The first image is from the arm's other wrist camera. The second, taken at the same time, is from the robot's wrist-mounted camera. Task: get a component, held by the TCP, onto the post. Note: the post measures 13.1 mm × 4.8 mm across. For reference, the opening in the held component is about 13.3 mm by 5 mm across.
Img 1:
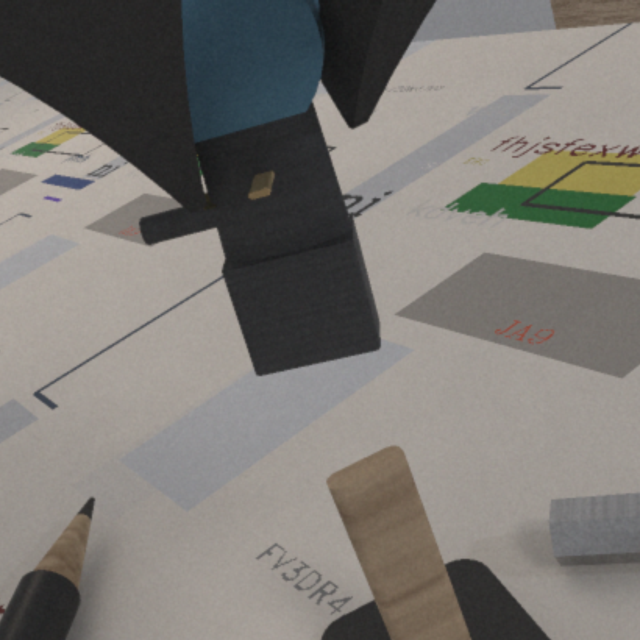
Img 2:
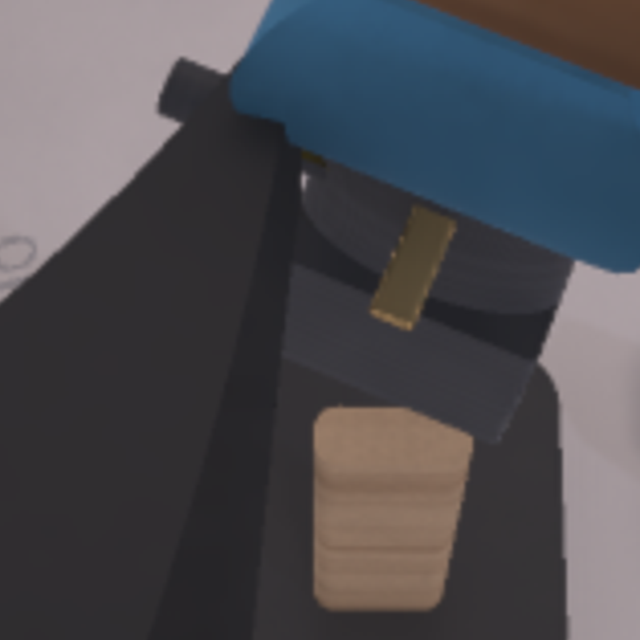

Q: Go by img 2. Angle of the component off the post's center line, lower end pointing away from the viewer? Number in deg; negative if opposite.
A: -1
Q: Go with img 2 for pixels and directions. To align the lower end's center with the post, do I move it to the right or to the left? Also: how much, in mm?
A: 0 mm
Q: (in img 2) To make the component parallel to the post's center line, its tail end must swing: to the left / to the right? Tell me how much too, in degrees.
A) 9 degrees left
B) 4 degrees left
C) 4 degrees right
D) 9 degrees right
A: B
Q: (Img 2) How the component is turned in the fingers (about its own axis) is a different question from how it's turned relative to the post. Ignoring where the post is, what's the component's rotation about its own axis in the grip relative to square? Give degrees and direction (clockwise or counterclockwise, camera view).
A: 21° clockwise
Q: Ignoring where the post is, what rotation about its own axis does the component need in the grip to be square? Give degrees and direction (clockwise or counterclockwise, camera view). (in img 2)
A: 21° counterclockwise
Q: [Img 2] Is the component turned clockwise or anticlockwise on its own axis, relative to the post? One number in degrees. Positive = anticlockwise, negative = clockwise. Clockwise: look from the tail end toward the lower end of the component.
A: -21
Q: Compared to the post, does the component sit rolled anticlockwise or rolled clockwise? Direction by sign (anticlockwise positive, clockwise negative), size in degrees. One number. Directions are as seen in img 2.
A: -21
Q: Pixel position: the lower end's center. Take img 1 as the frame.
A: x=318, y=348
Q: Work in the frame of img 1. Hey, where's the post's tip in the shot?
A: x=365, y=467
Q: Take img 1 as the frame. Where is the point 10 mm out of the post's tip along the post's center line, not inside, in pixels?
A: x=345, y=416
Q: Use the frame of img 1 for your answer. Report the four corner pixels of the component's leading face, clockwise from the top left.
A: x=261, y=346, x=379, y=319, x=381, y=350, x=255, y=378
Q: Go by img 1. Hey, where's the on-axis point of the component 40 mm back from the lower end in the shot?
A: x=238, y=75
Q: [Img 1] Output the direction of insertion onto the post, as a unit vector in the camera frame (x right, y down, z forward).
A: [0.36, 0.81, 0.46]
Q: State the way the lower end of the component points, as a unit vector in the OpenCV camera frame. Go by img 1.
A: [0.29, 0.84, 0.45]
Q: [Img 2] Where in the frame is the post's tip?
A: x=393, y=436
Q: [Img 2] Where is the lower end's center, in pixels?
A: x=403, y=336
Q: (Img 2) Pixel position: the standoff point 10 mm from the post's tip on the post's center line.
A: x=397, y=394
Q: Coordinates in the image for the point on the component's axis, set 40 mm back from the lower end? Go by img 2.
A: x=484, y=71
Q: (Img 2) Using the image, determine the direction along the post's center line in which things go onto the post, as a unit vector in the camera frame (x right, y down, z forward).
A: [-0.05, 0.53, 0.85]
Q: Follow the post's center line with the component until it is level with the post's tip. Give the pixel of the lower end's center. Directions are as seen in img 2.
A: x=393, y=435
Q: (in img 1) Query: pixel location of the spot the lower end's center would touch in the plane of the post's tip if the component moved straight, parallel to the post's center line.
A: x=364, y=467
